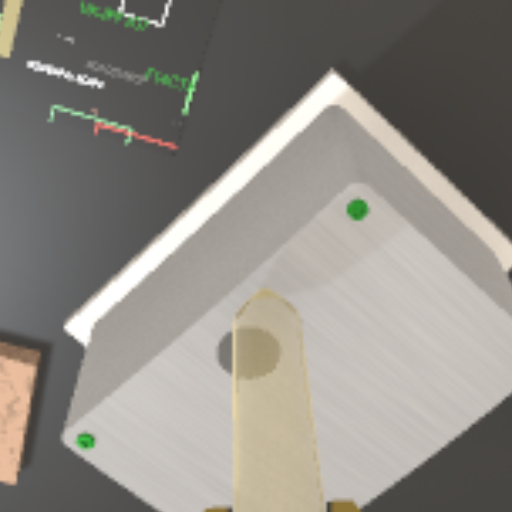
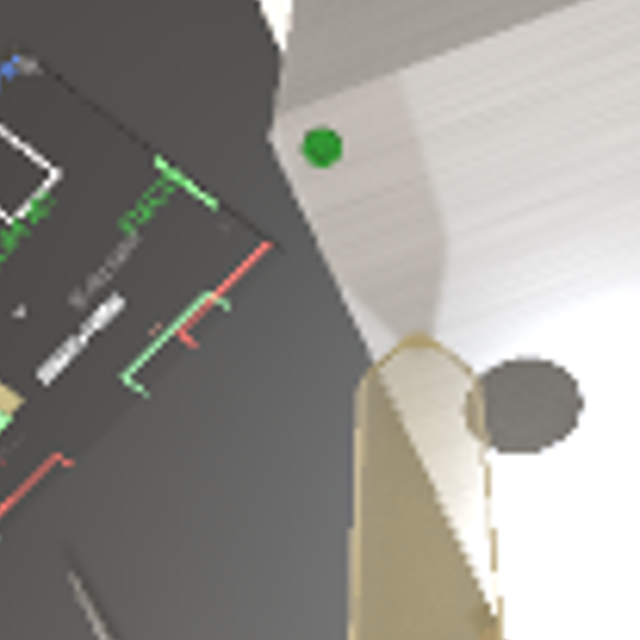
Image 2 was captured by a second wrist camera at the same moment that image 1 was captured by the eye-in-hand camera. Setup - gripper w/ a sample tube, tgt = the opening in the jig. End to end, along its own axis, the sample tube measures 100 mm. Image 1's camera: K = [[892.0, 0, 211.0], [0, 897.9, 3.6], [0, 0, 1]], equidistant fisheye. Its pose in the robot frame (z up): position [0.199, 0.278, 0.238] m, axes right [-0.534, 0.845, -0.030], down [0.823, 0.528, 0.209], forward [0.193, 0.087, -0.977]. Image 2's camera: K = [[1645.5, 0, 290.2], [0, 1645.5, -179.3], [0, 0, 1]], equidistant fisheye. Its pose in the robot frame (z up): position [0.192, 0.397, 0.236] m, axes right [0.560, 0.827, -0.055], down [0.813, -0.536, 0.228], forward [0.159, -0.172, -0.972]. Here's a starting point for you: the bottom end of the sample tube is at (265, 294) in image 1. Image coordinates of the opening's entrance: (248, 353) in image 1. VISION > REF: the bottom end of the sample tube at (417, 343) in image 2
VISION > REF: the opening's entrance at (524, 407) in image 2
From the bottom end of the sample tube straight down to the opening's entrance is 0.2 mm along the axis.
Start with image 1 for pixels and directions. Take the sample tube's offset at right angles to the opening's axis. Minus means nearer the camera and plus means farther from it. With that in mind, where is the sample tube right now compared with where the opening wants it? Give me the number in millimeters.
-16.5 mm

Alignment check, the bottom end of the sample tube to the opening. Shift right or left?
left

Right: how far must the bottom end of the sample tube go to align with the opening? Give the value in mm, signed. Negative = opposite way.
-4.2
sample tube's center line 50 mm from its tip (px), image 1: (274, 431)
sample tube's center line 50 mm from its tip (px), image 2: (426, 596)
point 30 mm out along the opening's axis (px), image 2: (542, 552)
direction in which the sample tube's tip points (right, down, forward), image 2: [0.05, -0.22, 0.97]
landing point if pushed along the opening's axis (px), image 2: (417, 342)
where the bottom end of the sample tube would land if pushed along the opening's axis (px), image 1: (265, 294)
